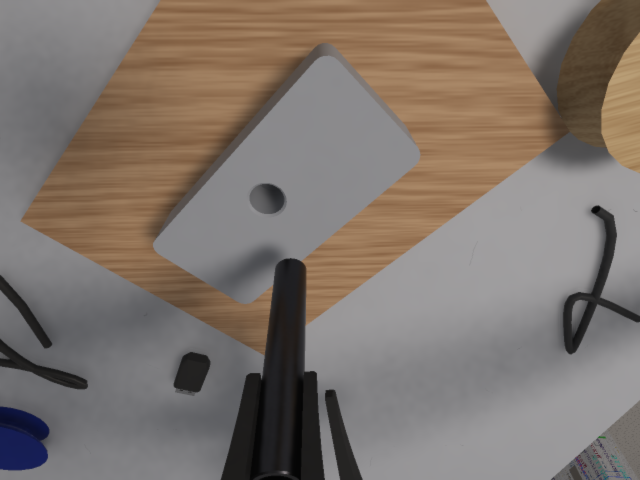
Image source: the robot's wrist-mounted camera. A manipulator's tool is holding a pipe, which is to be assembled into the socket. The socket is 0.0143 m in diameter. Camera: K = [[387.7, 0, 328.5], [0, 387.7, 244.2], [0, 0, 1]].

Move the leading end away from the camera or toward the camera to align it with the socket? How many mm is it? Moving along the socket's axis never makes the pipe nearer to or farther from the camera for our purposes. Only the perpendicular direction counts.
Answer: Toward, 19.1 mm

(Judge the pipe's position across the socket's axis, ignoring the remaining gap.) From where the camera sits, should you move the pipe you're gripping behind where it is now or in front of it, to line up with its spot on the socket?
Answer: In front

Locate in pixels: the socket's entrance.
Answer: (266, 200)

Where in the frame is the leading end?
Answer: (290, 270)

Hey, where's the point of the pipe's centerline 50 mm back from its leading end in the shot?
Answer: (283, 378)

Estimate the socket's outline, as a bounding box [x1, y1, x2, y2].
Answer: [249, 185, 284, 215]

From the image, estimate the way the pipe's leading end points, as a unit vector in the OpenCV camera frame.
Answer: [-0.03, -0.59, 0.80]

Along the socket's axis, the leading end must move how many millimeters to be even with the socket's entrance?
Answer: 19.7 mm

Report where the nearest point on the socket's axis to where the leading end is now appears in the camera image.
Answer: (261, 227)

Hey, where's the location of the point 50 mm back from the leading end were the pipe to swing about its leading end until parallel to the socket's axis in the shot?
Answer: (283, 378)

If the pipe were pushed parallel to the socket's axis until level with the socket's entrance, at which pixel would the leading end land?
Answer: (292, 241)

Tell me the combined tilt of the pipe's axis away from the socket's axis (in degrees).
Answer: 0°
